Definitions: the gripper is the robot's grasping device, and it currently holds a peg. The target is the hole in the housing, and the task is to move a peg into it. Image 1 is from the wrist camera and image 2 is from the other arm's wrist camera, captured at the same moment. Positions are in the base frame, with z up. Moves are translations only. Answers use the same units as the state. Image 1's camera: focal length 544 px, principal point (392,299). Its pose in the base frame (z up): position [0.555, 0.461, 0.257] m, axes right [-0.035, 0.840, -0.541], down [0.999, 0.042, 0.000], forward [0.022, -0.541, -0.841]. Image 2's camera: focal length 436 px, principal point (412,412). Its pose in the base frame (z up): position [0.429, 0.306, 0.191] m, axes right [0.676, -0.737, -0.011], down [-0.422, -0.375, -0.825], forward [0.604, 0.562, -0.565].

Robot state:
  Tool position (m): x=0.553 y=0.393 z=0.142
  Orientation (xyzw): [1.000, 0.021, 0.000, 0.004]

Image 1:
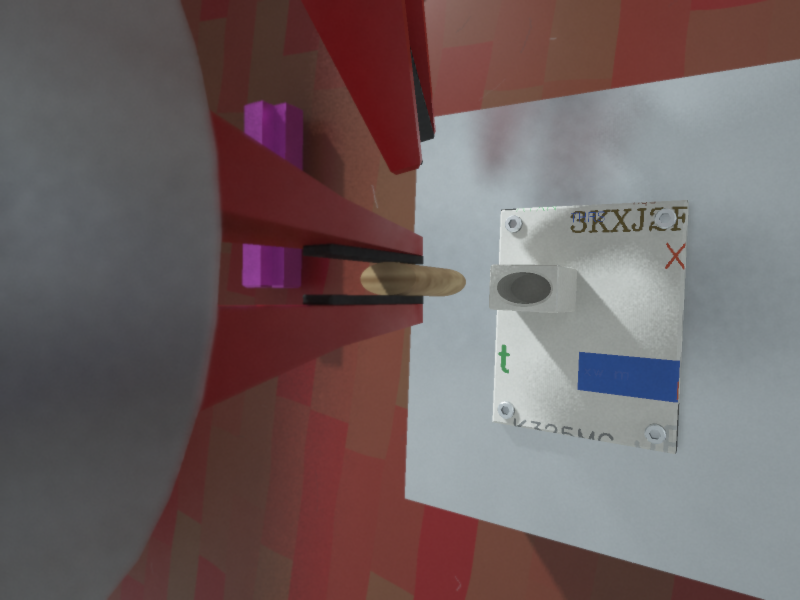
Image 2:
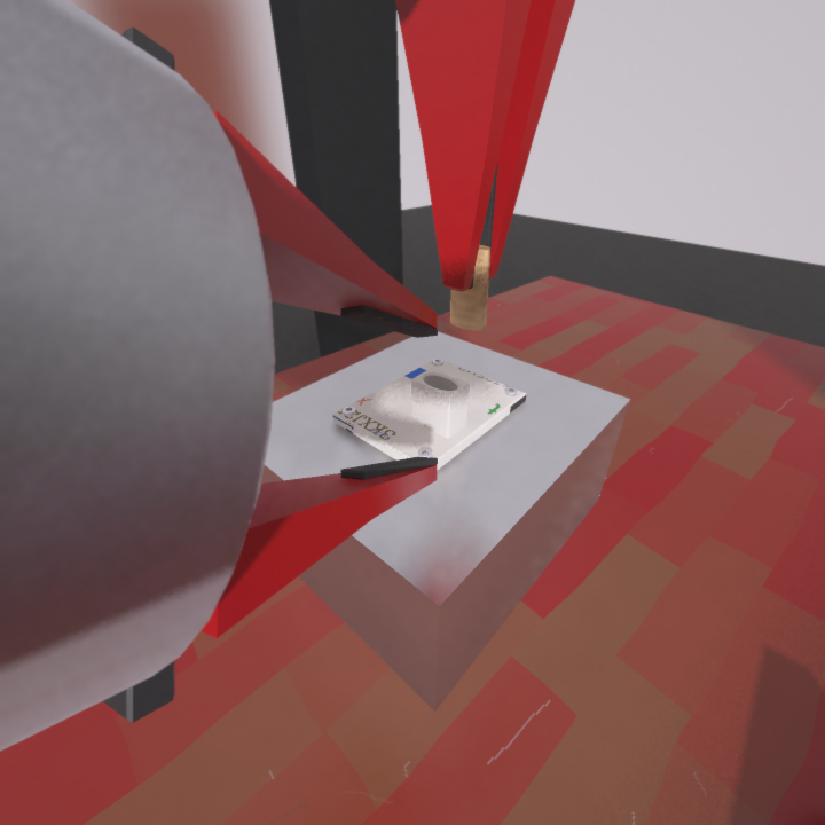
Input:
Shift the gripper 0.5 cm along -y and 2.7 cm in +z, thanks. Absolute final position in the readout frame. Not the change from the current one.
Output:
x=0.553 y=0.388 z=0.169
